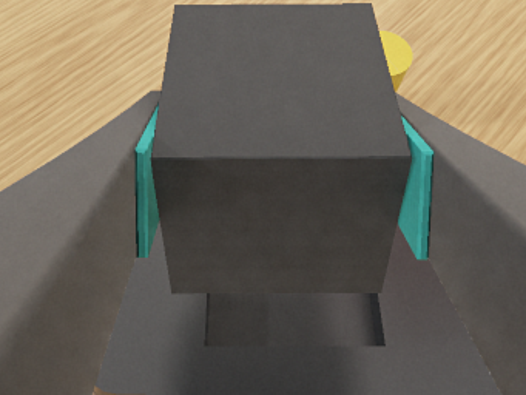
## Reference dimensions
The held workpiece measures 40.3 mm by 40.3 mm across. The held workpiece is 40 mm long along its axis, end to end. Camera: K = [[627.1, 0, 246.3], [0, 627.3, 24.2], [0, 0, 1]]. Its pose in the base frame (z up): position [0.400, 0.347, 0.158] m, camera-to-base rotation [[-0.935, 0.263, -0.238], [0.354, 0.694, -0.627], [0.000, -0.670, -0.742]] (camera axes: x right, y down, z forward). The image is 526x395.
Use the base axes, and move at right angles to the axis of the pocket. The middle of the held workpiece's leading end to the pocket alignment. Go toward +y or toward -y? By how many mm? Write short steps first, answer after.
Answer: Move to the right ≈ 5.2 mm, along [-0.89, 0.46, 0.01]
Move away from the viewer ≈ 4.3 mm, along [-0.46, -0.88, -0.07]
y: 5.2 × 0.46 + 4.3 × -0.88 = -1.4 mm
Answer: -y, 1.4 mm

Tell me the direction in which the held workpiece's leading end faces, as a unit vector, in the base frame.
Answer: [0.05, 0.17, -0.98]

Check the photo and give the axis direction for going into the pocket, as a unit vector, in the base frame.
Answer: [0.03, 0.07, -1.00]

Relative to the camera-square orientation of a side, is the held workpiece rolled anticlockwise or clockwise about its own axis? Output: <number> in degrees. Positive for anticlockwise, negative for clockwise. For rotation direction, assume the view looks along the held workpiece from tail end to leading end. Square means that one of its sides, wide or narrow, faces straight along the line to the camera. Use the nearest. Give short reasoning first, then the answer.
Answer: Across its leading end, its midline runs from (180, 206) to (365, 205)
Square to the camera, that would run from (181, 202) to (366, 209)
So it's rolled about 3° anticlockwise
Answer: 3

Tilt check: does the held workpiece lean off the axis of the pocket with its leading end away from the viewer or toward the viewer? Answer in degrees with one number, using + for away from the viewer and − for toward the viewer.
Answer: -6

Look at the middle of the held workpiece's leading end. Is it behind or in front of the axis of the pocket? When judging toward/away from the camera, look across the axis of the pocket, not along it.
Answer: in front

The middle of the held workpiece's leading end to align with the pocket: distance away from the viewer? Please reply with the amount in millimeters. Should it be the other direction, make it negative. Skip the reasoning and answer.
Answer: 4.3

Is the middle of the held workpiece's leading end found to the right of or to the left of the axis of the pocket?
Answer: left

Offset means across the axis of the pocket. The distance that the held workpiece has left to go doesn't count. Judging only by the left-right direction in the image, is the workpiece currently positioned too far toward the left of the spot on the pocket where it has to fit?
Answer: Yes

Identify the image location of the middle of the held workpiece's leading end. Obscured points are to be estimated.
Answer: (273, 205)

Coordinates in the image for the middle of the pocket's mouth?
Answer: (290, 259)

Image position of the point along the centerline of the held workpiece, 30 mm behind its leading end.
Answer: (275, 108)

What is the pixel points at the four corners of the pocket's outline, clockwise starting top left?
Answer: (212, 186), (362, 187), (385, 346), (204, 346)

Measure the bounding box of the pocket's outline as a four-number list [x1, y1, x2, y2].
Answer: [204, 186, 385, 346]

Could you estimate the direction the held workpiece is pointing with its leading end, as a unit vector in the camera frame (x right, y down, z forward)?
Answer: [0.01, 0.79, 0.62]

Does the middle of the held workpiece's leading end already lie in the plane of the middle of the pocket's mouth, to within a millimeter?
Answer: no

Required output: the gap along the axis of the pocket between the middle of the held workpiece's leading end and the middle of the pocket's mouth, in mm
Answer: 32.8 mm

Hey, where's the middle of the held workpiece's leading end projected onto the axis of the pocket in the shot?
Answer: (297, 190)

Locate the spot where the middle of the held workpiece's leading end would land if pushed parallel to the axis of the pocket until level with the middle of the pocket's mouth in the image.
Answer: (269, 273)
